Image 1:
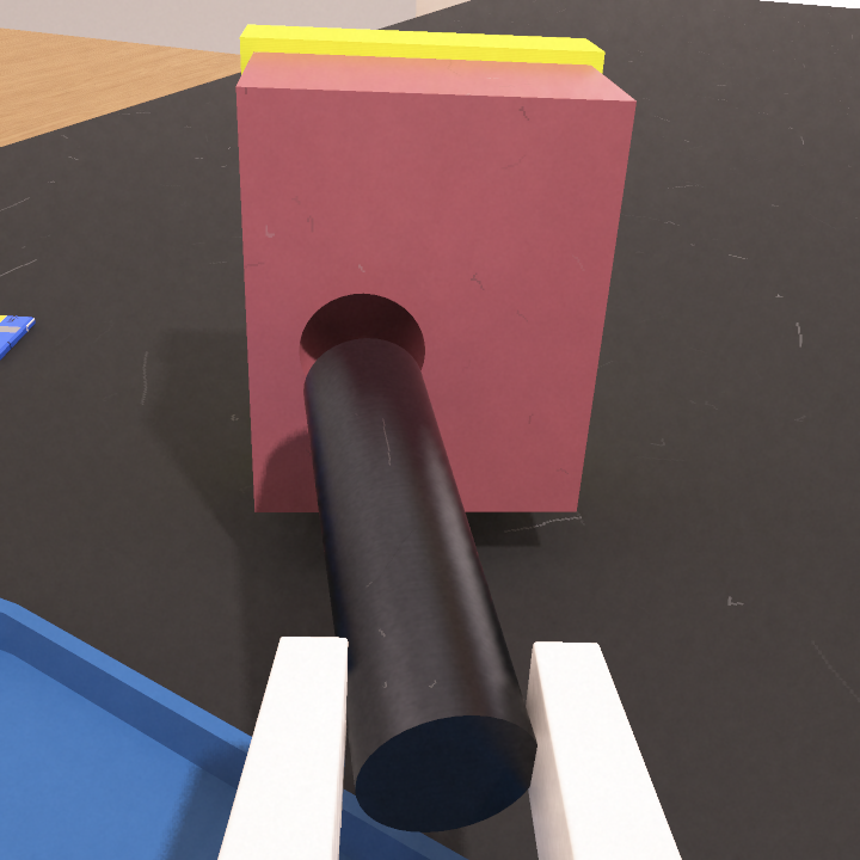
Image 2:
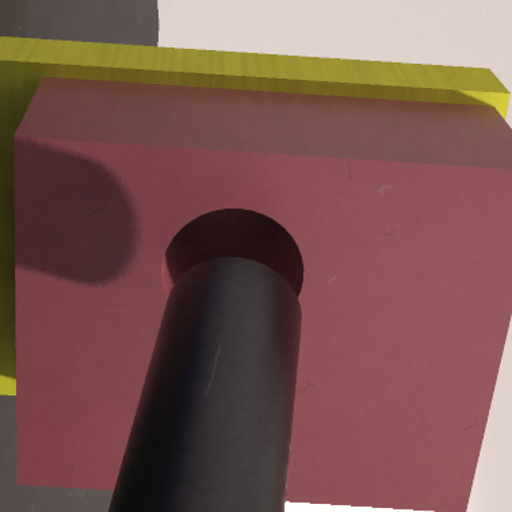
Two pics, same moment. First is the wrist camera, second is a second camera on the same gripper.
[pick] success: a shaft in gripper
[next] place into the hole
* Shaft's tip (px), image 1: (363, 390)
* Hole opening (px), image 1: (362, 352)
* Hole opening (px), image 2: (232, 275)
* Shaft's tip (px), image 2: (233, 316)
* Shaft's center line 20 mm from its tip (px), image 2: (216, 408)
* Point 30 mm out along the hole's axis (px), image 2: (237, 382)
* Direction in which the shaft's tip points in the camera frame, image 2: [0.14, -0.56, 0.81]
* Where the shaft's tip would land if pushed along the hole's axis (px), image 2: (231, 275)
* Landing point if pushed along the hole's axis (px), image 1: (362, 353)
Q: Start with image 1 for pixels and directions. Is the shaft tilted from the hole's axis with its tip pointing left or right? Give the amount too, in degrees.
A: 6° left
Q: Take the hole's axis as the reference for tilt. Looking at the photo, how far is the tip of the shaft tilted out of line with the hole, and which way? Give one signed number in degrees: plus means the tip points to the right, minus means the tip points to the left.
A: -6°
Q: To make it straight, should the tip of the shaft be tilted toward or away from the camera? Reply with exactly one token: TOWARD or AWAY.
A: AWAY
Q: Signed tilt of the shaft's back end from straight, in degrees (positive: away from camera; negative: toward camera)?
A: +7°
